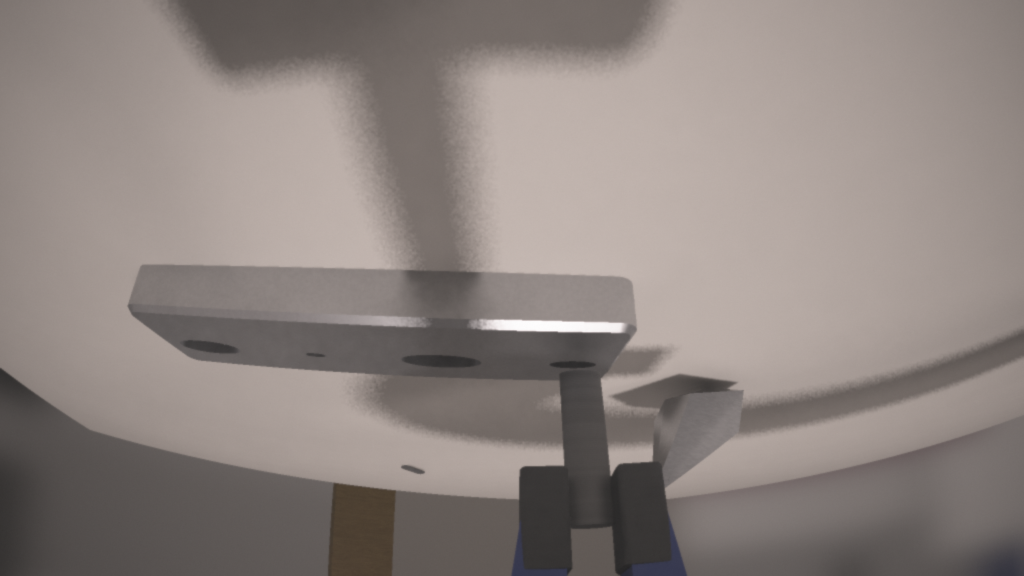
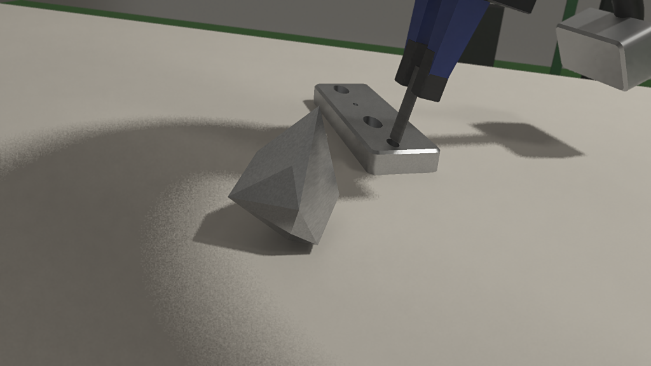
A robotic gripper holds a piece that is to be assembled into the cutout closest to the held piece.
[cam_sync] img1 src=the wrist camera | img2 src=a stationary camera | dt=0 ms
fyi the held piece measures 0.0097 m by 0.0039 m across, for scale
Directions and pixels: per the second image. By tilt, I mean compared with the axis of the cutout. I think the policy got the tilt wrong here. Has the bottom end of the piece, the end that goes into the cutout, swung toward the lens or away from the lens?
toward
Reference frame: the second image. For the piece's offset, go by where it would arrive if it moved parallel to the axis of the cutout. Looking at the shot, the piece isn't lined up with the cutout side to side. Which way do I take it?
Left
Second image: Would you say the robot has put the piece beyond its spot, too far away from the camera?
No
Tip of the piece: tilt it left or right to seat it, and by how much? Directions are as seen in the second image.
Right by 13°
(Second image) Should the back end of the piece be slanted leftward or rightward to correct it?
It should be slanted leftward.
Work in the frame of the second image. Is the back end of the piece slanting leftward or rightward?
It slants rightward.
